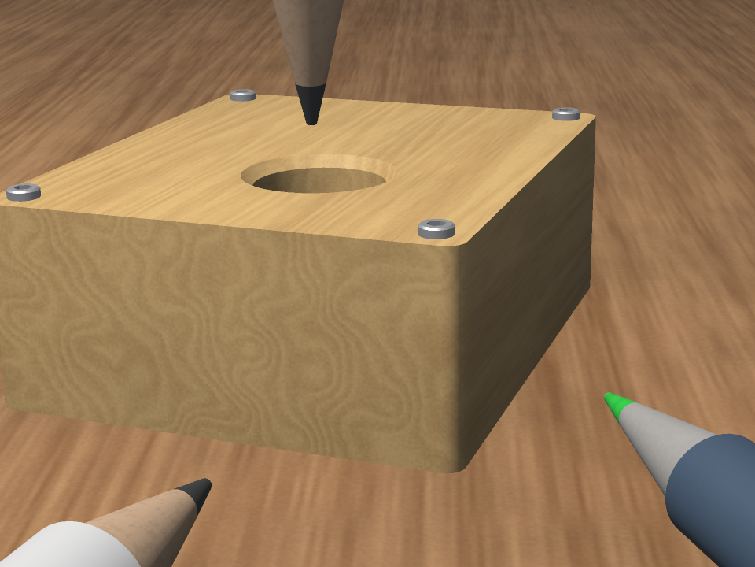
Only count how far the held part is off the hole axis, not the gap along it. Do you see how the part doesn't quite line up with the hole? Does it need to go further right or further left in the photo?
It needs to go further right.

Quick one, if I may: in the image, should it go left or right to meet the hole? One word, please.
right

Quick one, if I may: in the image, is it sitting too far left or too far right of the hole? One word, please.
left

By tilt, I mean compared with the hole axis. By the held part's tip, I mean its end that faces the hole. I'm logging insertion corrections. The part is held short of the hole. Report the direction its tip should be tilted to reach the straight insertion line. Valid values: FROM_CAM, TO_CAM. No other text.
TO_CAM

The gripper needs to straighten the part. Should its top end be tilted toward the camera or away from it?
away

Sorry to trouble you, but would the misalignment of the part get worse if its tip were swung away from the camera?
Yes
